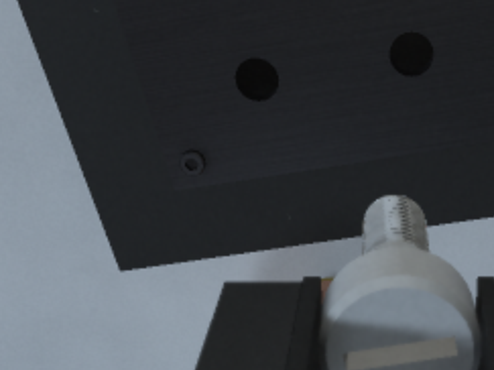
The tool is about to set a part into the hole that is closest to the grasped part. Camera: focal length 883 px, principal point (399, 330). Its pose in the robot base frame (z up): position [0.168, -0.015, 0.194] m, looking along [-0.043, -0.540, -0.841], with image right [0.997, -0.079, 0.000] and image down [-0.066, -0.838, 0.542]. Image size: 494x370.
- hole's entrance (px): (411, 54)
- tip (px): (394, 223)
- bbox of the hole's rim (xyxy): [389, 31, 433, 76]
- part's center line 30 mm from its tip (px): (399, 340)
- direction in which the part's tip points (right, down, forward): [-0.02, -0.47, 0.88]
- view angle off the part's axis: 21°
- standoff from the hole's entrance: 68 mm
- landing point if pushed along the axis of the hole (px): (395, 65)
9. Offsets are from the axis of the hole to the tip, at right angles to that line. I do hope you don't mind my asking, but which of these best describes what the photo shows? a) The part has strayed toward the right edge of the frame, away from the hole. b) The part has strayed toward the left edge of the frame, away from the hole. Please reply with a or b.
b
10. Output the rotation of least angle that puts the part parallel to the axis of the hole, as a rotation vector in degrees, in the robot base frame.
[4, -2, 0]
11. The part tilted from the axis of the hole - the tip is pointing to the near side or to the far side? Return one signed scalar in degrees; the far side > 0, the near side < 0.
5
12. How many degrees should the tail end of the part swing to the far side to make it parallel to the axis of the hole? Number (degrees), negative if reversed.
5
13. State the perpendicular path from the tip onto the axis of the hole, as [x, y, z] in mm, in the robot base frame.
[3.1, 1.8, 0.0]
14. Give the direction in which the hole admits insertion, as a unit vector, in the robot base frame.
[0.00, 0.00, -1.00]
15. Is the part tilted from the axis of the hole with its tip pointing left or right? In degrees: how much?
left, 1°
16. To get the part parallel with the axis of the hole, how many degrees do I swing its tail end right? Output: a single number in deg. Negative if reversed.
-1
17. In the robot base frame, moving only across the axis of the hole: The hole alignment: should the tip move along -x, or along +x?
+x
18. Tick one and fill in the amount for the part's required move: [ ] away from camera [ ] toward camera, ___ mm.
Toward camera, 2 mm
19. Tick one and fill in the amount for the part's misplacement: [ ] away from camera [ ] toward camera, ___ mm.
Away from camera, 2 mm
